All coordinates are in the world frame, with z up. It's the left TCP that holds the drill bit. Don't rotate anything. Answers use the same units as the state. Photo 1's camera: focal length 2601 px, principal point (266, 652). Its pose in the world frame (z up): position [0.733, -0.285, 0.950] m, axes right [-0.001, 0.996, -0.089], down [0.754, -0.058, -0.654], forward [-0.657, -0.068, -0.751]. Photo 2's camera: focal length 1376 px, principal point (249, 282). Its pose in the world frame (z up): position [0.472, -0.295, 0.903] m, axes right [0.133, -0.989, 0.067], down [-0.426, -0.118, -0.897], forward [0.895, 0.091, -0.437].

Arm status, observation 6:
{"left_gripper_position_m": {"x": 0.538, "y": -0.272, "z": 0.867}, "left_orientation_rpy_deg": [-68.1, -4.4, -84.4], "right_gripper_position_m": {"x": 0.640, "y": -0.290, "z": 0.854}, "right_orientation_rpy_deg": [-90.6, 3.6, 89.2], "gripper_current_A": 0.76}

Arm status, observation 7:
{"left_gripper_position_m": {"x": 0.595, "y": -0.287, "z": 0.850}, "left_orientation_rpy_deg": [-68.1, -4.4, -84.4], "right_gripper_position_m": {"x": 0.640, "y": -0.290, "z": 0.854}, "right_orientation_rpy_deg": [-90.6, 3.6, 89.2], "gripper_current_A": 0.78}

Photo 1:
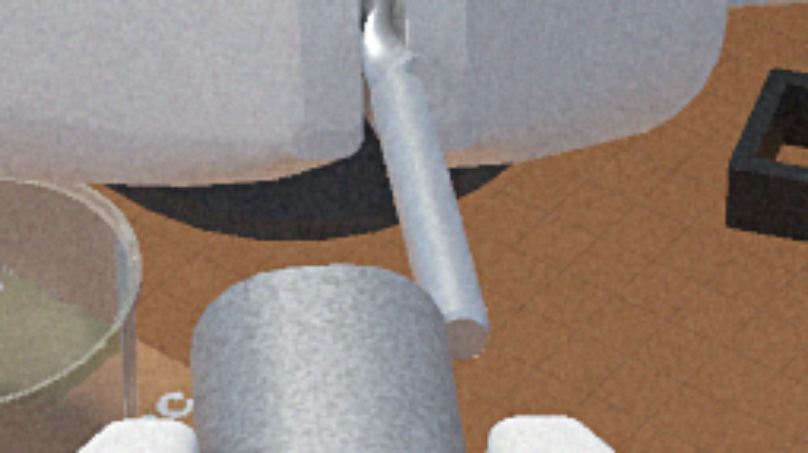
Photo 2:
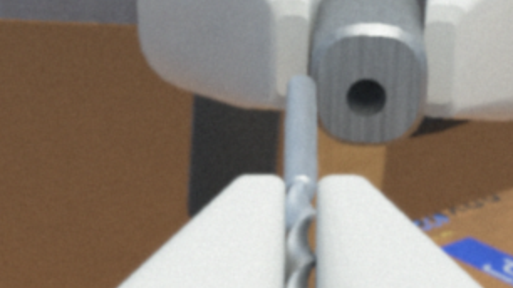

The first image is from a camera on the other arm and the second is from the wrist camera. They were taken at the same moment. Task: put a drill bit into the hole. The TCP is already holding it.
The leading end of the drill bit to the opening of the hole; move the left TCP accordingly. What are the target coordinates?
{"x": 0.596, "y": -0.295, "z": 0.849}
